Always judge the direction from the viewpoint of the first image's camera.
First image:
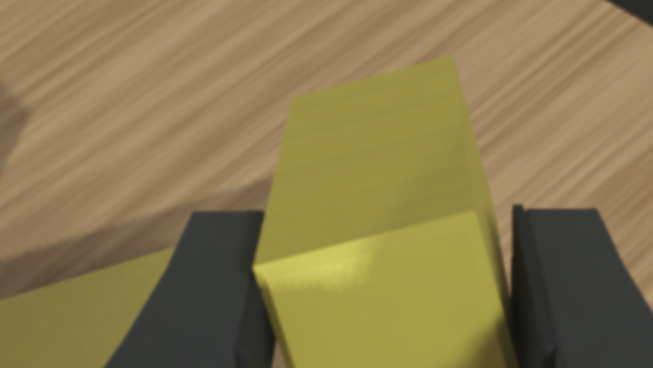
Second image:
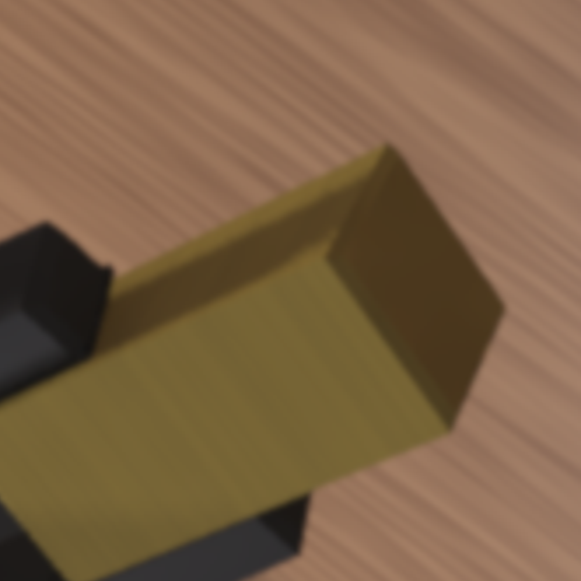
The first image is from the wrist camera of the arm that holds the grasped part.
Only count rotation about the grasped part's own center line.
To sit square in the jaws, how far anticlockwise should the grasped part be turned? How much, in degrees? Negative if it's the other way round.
-15
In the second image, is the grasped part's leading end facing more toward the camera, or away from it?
Toward
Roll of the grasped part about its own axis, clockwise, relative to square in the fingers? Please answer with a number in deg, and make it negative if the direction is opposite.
-15
